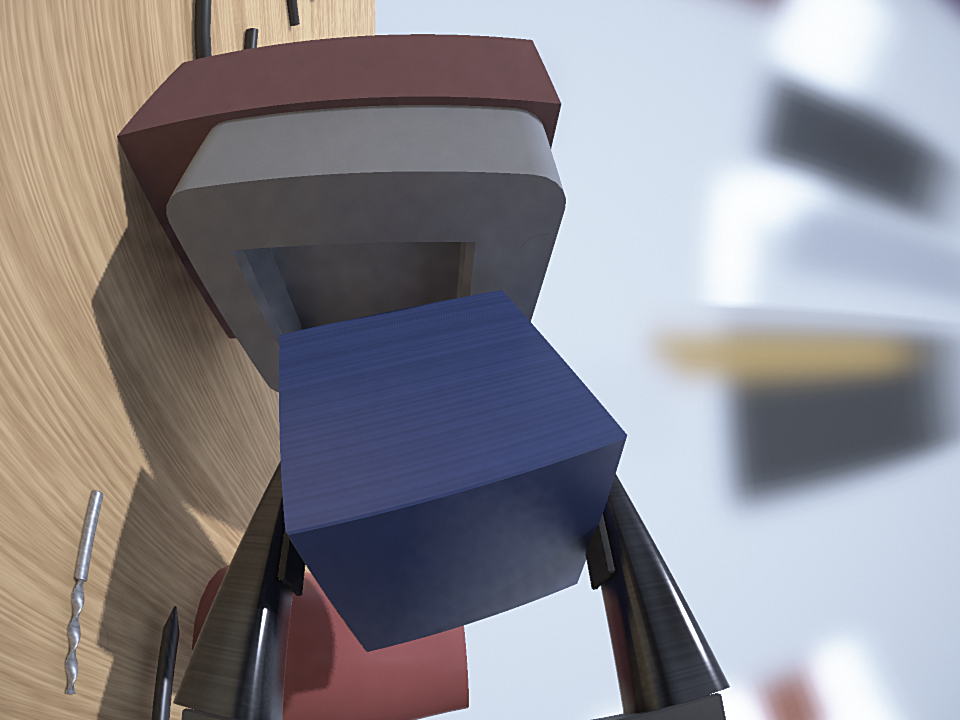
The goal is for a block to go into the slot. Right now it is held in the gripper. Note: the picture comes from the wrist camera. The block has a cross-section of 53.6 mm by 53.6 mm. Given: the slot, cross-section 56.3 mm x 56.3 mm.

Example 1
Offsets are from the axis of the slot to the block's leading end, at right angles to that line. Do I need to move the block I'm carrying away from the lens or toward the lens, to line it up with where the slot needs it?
I need to move it toward the lens.
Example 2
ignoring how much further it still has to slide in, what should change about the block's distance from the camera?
make it closer
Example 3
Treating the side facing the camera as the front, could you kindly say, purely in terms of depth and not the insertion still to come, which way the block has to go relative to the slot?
Toward the front
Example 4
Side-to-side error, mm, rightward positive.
12.9 mm
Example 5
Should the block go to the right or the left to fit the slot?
It should go to the left.
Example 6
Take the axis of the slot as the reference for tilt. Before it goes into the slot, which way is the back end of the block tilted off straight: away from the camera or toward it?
The back end is tilted 26° toward the camera.
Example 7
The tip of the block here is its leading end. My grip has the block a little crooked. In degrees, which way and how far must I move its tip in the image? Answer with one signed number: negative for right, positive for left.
-12°
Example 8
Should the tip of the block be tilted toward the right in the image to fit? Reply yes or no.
yes
